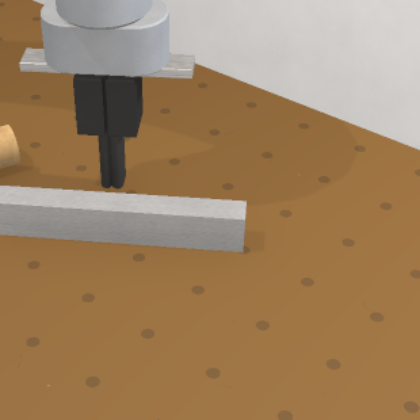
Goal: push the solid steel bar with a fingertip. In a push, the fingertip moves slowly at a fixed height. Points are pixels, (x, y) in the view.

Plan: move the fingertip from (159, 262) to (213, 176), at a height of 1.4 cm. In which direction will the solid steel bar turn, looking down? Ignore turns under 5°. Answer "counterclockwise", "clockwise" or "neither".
counterclockwise
